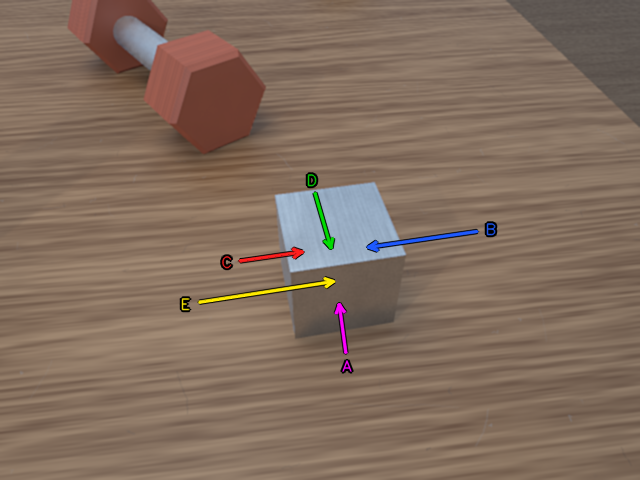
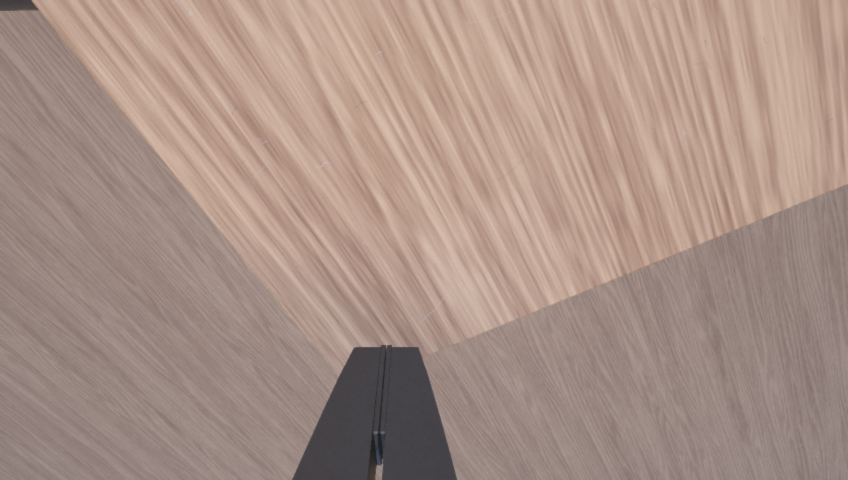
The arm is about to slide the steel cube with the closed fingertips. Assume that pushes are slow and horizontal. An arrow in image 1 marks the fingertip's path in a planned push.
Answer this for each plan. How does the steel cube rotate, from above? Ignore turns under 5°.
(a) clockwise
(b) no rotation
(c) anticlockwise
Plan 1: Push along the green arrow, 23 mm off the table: b
